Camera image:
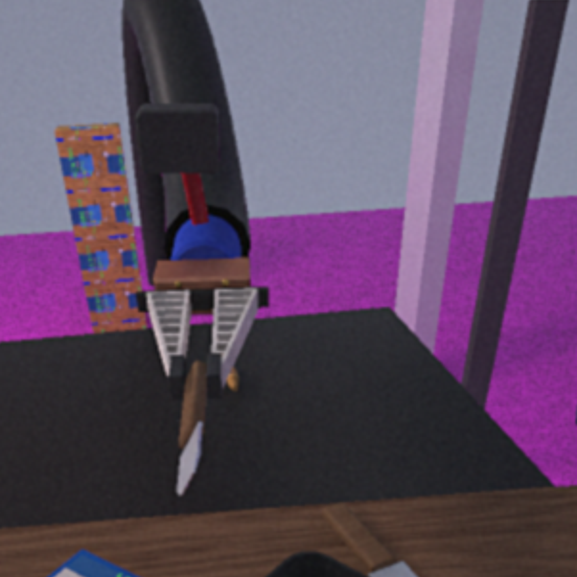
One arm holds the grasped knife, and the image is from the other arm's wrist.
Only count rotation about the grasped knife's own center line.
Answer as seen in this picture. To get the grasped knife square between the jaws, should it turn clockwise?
no
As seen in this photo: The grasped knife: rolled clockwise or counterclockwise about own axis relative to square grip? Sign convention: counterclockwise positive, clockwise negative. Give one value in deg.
-27.4
